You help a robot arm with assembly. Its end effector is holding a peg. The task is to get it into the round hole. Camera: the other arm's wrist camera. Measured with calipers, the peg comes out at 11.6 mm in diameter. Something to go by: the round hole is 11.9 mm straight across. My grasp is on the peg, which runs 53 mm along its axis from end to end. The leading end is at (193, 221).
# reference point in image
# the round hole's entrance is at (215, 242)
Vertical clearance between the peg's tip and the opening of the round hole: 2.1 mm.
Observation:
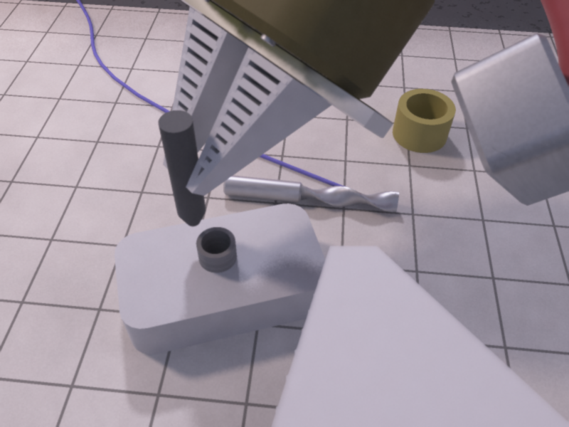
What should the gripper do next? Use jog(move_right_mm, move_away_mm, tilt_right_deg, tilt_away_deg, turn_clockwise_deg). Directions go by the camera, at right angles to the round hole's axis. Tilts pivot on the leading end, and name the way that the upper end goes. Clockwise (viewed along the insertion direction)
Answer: jog(7.5, -10.9, 0, 0, 0)
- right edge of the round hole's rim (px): (230, 239)
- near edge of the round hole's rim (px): (217, 253)
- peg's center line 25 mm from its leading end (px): (185, 178)
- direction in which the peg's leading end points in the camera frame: [-0.01, 0.65, 0.76]
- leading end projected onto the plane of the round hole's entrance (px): (194, 224)
